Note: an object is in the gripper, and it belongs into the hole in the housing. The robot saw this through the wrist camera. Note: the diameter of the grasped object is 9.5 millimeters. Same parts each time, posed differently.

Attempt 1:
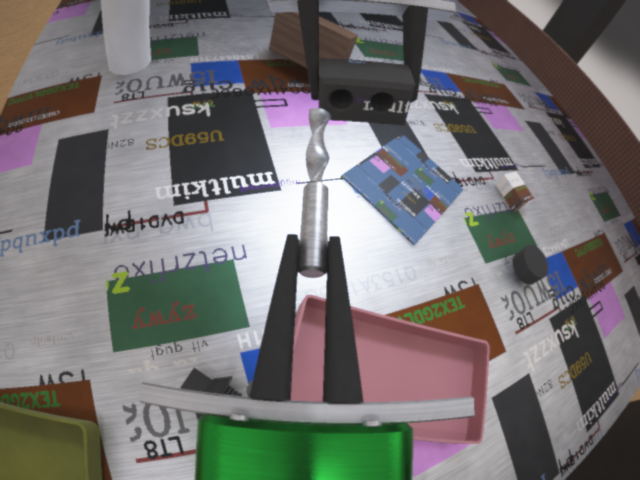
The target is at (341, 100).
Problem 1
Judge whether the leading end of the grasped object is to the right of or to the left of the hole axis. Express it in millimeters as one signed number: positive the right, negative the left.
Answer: -9

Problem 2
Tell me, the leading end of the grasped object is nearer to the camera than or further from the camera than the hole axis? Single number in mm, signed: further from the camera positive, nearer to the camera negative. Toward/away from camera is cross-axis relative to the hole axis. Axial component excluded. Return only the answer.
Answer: -1

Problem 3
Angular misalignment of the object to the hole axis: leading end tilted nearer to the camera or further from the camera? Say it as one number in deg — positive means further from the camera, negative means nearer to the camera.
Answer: -4

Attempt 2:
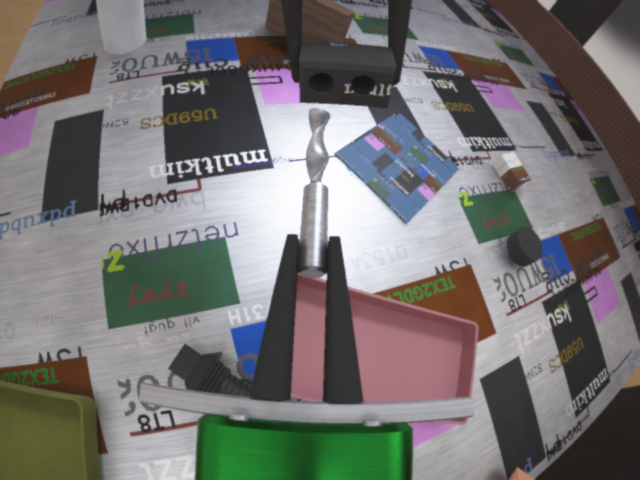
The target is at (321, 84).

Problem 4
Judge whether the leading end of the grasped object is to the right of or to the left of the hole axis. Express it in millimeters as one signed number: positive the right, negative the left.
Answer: 0

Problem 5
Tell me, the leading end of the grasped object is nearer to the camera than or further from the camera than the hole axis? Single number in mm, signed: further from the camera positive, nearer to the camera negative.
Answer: 4

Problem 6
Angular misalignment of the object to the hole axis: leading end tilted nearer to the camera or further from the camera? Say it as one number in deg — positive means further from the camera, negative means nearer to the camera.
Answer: 0

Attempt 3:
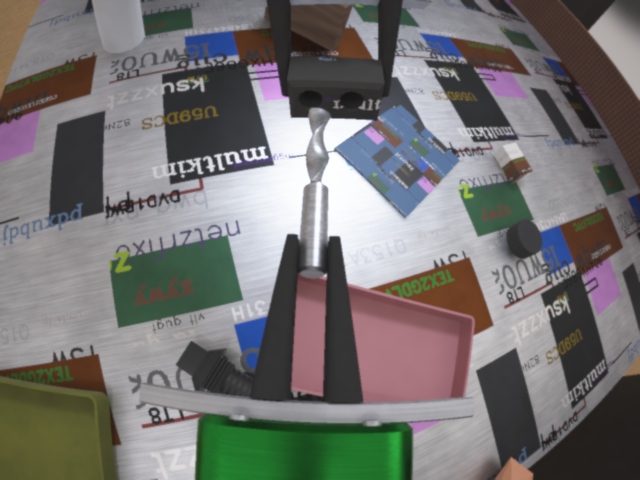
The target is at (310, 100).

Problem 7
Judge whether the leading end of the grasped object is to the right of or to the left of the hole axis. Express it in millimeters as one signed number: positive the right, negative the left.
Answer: 4

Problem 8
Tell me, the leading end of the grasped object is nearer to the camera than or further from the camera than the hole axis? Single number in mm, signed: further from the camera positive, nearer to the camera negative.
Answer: -4

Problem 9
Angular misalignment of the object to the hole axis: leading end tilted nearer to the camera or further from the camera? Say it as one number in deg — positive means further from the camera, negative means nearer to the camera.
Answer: 3

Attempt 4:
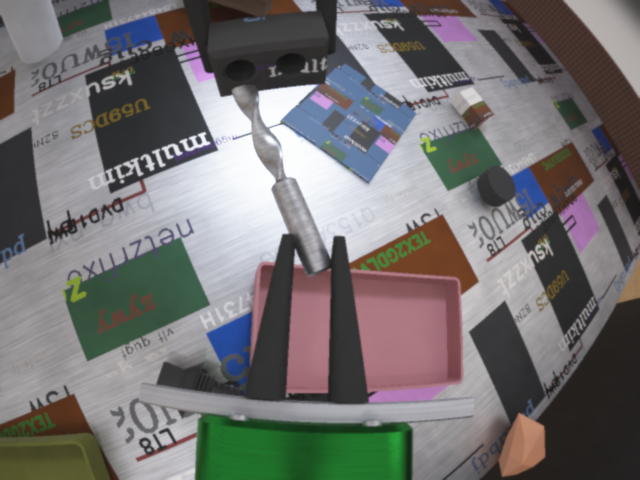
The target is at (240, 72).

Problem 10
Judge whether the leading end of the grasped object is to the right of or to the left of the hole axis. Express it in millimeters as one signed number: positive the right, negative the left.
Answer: 1

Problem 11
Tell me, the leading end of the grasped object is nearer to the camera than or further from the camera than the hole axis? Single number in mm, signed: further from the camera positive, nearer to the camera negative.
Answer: 5

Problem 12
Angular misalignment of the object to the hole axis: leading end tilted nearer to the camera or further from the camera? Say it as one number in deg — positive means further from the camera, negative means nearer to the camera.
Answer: -10

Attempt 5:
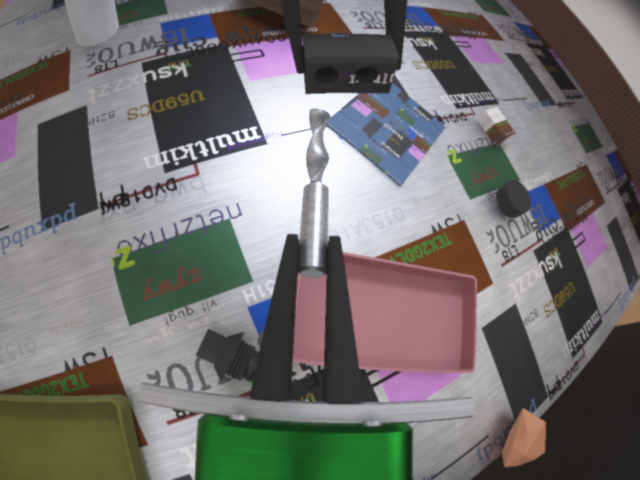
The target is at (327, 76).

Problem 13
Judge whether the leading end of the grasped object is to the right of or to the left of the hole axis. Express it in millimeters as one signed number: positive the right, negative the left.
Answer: -5

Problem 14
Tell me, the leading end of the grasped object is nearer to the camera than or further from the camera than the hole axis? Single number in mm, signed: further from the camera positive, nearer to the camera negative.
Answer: 1

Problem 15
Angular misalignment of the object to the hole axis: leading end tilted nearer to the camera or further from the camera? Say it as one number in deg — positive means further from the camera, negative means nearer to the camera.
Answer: 8

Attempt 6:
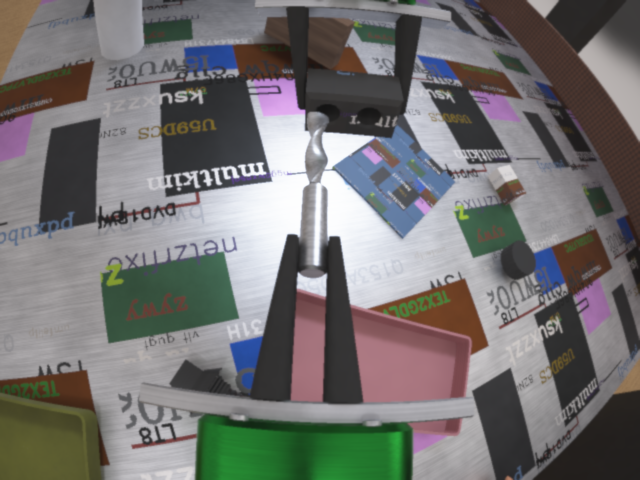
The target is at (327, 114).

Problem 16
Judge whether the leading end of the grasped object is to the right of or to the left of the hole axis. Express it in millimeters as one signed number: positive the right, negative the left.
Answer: -4

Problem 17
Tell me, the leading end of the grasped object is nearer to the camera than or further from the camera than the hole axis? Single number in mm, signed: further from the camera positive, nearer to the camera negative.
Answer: -3

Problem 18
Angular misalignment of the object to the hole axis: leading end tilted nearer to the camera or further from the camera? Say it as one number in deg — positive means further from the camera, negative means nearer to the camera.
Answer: 2

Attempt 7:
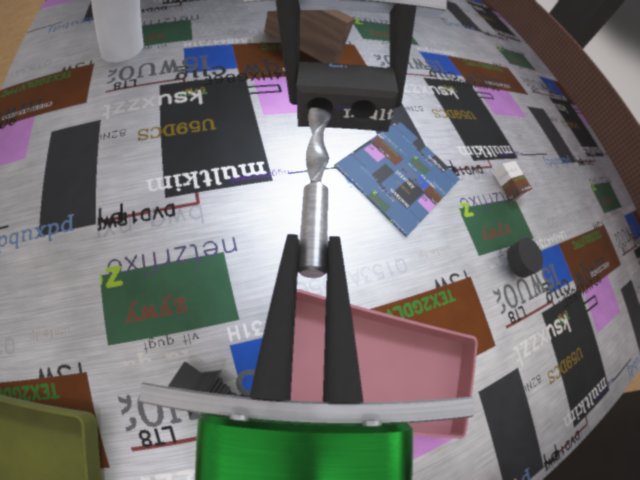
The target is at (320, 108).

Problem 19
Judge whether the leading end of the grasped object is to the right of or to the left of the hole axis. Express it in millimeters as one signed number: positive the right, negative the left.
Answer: 0

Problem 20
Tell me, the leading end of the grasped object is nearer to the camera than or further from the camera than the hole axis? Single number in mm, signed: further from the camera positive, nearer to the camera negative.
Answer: 0

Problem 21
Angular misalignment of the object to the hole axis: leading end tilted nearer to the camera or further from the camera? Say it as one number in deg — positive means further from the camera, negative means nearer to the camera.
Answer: 0

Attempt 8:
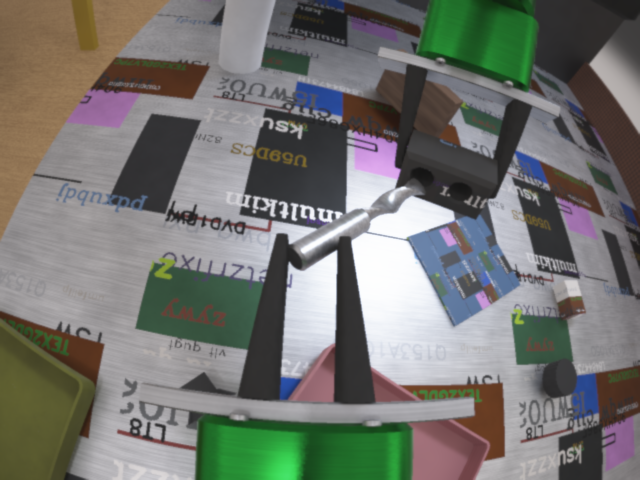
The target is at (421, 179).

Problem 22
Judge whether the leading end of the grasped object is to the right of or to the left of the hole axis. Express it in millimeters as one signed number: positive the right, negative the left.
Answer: 0

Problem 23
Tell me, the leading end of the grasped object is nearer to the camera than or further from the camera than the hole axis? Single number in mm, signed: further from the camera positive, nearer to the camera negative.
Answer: 3

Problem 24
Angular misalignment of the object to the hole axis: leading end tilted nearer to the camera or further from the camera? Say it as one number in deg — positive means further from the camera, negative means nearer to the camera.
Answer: 14
